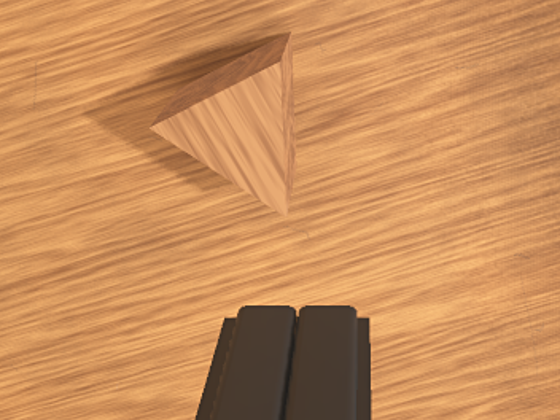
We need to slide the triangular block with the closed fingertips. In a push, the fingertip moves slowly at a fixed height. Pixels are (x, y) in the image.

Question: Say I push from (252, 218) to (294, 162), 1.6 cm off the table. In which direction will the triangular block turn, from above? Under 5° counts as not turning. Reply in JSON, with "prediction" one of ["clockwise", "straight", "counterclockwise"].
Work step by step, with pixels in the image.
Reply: In the image, it goes mostly up.
The center of mass is at (247, 115). Projected to the push's height, it's at (249, 111).
The push's line passes right of the center of mass.
Pushing up, right of the center of mass, turns it counterclockwise.
Answer: {"prediction": "counterclockwise"}
